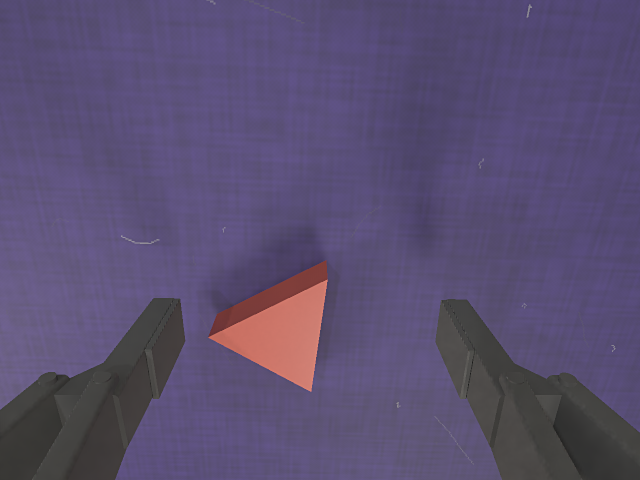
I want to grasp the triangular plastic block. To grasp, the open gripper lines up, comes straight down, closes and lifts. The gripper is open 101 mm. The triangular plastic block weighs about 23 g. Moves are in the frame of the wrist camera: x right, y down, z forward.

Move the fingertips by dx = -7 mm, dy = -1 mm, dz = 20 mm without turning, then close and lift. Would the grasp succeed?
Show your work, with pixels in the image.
Open fingertips: [182, 308] and [410, 309]
Their height above the table: 9 mm
Way in: clear.
The fingers overlap it by 10 mm from their tips.
Width at the pads: 49 mm
Once gripped, the pads press on it head-on.
Weight: about 23 g
Center of mass: [283, 326], 9 mm horizontally from the middle of where it's gripped
The pads can hold that.
Answer: Yes

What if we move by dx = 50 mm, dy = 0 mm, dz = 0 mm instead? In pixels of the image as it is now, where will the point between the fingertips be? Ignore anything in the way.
[436, 320]

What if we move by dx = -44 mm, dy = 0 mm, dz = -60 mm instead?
[135, 363]
